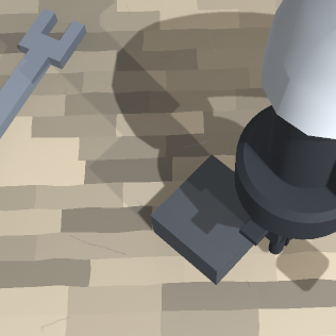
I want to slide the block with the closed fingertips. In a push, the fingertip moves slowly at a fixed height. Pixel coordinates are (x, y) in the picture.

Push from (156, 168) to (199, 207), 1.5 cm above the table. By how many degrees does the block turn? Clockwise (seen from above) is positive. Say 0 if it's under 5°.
0
